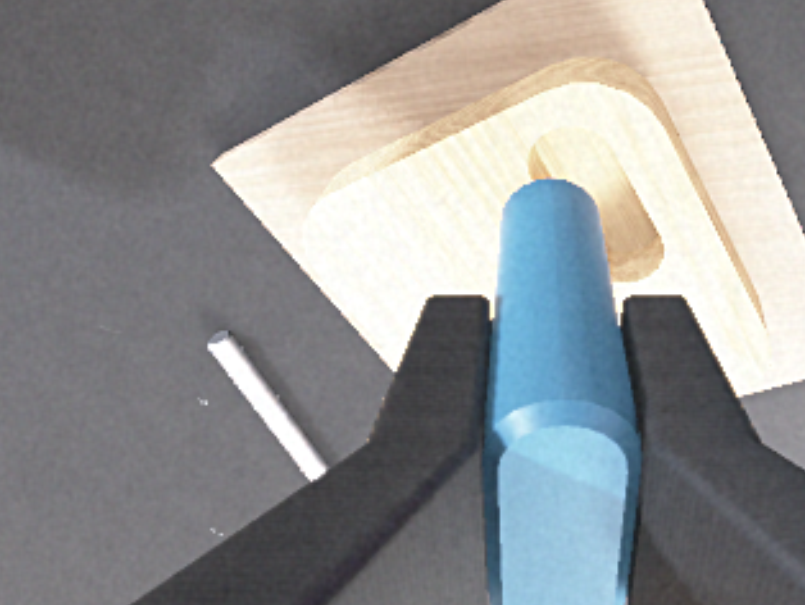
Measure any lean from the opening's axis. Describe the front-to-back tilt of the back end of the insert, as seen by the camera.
Leaning toward the camera
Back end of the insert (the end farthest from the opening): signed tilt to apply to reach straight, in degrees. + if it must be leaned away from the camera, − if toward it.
4.6°
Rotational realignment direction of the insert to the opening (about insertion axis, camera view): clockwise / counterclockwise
counterclockwise
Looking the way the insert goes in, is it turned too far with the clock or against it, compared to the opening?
With it
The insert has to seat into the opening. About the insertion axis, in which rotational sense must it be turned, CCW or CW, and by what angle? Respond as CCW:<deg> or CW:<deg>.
CCW:29.4
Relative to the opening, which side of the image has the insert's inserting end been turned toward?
Left
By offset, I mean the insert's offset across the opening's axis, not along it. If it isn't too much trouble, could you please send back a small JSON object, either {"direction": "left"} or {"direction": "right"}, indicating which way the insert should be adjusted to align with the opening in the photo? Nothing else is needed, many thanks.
{"direction": "right"}
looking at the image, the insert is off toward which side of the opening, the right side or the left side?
the left side
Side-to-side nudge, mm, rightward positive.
5.5 mm
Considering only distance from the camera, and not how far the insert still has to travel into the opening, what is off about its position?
It is too close to the camera
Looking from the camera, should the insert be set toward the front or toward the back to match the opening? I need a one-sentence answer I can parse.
It should be set toward the back.
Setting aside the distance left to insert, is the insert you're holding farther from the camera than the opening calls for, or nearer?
Nearer
